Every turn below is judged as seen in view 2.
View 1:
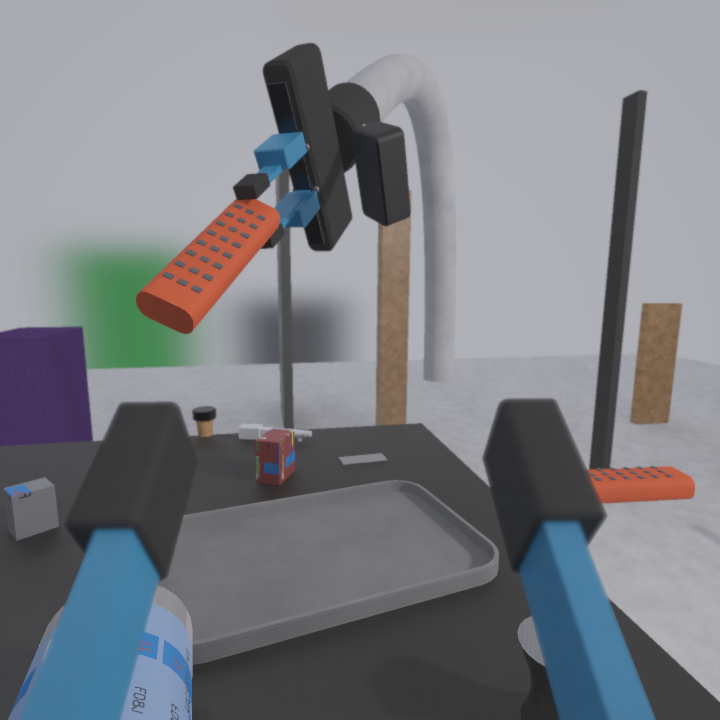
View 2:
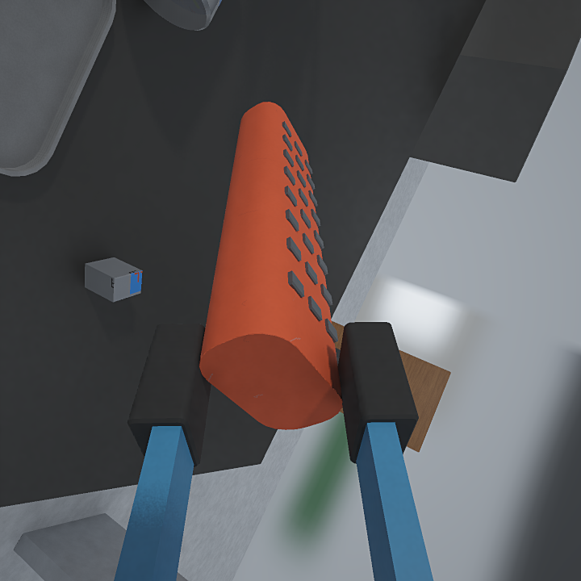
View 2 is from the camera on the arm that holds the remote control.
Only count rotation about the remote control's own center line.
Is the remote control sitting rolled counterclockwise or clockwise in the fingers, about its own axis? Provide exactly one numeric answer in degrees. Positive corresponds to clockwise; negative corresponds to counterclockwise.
-30
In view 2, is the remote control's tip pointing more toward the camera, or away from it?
away
